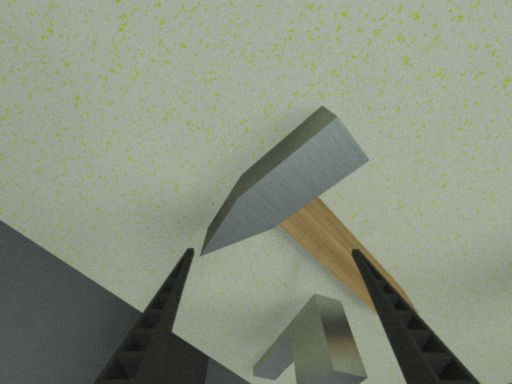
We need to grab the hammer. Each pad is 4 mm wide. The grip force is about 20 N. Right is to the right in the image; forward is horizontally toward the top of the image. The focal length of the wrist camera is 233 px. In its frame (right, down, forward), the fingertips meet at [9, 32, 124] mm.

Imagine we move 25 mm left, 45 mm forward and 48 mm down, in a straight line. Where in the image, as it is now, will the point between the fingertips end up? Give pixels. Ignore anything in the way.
[230, 140]

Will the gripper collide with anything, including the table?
Yes.
